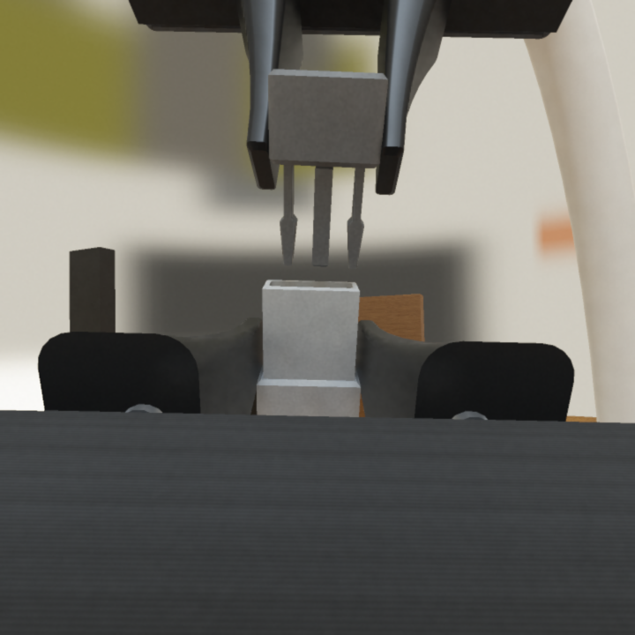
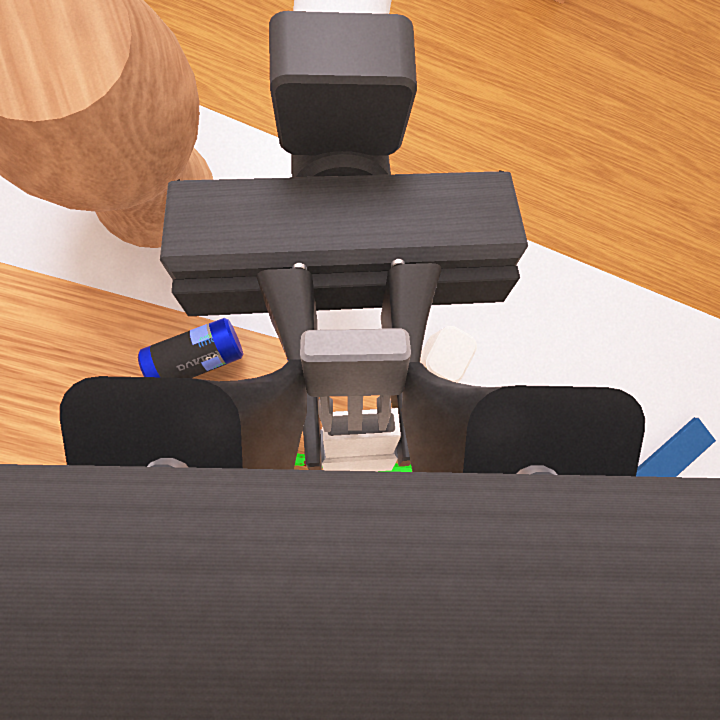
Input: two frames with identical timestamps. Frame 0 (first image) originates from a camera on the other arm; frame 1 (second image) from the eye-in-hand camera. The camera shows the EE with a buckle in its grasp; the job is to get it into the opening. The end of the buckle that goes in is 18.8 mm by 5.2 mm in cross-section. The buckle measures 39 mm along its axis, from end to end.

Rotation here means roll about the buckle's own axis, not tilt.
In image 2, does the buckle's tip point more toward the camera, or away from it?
away
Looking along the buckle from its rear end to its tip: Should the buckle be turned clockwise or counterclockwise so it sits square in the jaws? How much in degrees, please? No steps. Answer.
clockwise, 3°
